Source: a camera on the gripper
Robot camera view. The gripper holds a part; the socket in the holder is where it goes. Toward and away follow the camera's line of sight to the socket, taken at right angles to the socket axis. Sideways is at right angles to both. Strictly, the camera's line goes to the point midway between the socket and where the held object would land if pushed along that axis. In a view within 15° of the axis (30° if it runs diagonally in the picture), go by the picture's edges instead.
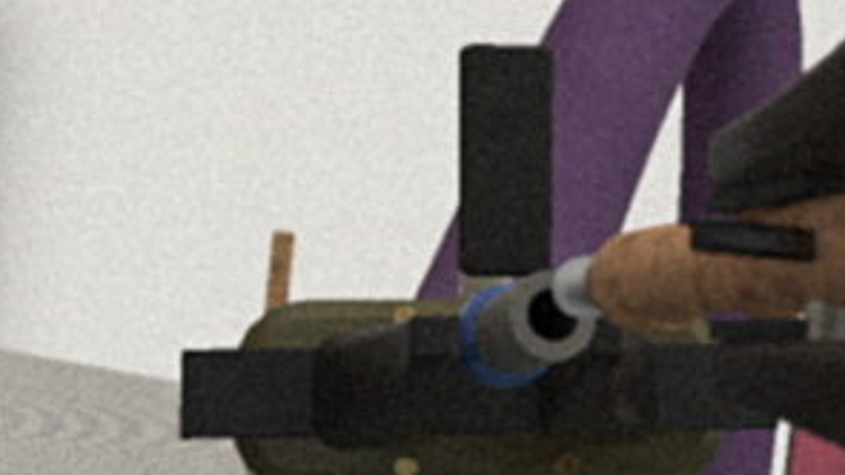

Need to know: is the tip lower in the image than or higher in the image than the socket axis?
Higher

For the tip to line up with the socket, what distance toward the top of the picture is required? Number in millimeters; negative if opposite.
-2

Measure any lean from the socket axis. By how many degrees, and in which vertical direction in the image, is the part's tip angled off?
6° up

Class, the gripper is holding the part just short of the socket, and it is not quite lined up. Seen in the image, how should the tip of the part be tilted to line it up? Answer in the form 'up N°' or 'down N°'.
down 6°

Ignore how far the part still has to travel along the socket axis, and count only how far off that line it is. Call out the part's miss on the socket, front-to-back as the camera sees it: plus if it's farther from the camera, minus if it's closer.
-4 mm

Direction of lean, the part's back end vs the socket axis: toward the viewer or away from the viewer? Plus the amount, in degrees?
3° toward

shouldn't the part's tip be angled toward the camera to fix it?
yes

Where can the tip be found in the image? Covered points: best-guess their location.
[578, 287]

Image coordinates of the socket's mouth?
[552, 315]

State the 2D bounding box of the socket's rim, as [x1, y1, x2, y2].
[526, 287, 578, 342]

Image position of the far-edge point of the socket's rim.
[576, 304]

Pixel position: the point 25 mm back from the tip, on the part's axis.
[659, 277]

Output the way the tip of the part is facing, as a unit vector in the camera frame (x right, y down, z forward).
[-0.33, 0.05, 0.94]

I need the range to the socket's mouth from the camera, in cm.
18.4 cm

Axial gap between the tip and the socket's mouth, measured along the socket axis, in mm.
23 mm

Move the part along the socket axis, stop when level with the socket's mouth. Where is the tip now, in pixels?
[522, 314]
